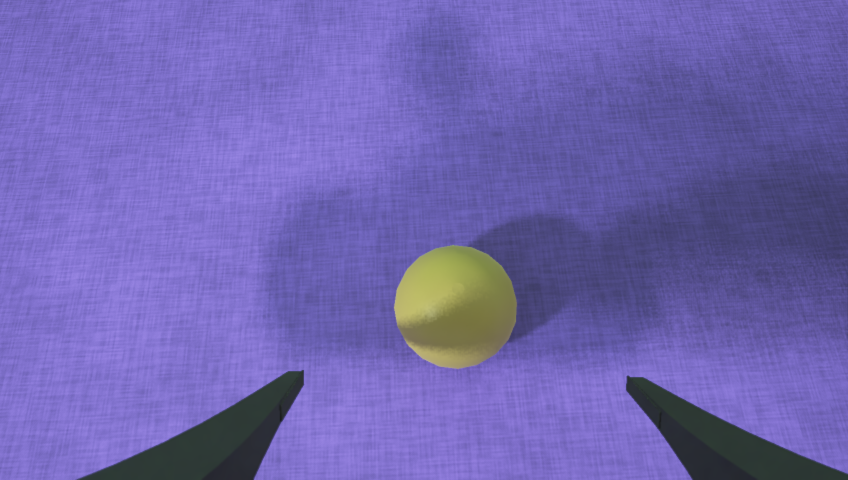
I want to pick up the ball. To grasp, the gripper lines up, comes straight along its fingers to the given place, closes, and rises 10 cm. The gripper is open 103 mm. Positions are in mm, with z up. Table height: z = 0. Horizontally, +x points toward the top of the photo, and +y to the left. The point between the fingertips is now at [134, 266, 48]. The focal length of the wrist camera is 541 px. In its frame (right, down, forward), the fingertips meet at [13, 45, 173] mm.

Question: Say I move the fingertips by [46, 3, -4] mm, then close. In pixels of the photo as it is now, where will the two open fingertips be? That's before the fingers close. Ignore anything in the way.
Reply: [308, 249] and [595, 252]

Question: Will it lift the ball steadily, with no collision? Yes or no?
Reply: No
